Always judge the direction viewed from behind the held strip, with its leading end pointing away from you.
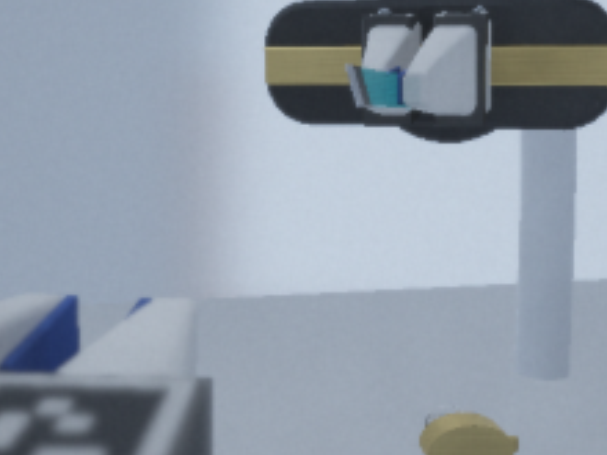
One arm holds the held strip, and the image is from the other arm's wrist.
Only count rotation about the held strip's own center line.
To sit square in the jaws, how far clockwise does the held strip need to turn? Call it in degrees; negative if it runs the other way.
-18
